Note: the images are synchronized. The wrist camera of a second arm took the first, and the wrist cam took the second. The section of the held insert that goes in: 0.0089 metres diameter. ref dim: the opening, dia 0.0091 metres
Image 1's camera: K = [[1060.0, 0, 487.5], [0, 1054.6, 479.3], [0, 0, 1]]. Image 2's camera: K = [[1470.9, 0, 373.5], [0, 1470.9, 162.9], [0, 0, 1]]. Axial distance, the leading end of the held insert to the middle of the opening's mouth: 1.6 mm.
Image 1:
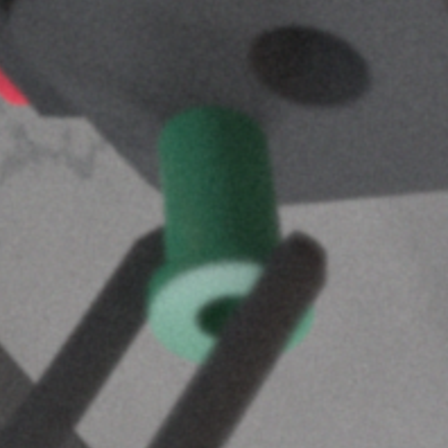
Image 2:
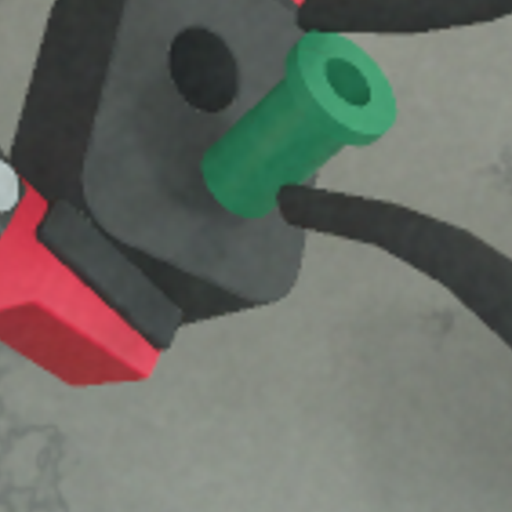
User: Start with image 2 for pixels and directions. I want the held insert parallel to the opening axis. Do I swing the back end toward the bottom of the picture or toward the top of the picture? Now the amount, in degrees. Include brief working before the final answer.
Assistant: Tip at (238, 181)
10 mm back along its center line: (297, 127)
If it were straight, that would be at (303, 158)
The difference has a component of 30.7 px toward the top of the picture
At about 10.28 px/mm, that's 30.7 / 10.28 = 3.0 mm
Its back end leans asin(3.0 / 10) = 17° that way, so its tip points toward the bottom of the picture
Answer: Down, 17°
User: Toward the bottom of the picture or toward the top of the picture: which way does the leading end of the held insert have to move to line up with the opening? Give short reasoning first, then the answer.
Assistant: Tip at (238, 181), opening at (206, 68)
Gap along the axis ≈ 1.6 mm
Pushed straight in, it lands at (228, 184)
Its miss has a component of 115.7 px toward the bottom of the picture
Scale that way ≈ 9.76 px/mm
Offset = 115.7 / 9.76 = 11.9 mm
Answer: Up
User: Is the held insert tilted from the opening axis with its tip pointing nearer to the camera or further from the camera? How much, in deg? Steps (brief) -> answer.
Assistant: If it were straight, the held insert would be seen about 42° from end-on
It's seen about 51° from end-on
Its back end leans 51 - 42 = 9° further from the camera, so its tip points nearer to the camera
Answer: Nearer, 9°
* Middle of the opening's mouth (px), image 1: (309, 71)
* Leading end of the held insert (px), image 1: (214, 149)
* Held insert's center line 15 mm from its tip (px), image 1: (230, 288)
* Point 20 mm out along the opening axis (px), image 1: (273, 307)
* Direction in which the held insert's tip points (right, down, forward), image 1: [-0.20, -0.86, 0.47]
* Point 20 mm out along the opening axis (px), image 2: (338, 11)
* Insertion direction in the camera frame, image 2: [-0.70, 0.23, 0.68]
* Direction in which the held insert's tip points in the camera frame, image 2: [-0.63, 0.53, 0.57]
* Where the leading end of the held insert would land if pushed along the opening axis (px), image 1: (217, 132)
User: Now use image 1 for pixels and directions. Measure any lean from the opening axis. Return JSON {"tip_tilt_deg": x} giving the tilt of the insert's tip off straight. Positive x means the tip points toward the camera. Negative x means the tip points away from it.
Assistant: {"tip_tilt_deg": -15}
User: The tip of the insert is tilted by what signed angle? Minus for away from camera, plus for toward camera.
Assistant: -15°
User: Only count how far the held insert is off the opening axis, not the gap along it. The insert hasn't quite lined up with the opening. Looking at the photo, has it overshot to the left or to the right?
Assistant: It has overshot to the left.
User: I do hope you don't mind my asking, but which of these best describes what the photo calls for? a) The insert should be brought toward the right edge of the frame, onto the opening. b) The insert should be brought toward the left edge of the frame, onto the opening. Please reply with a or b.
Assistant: a
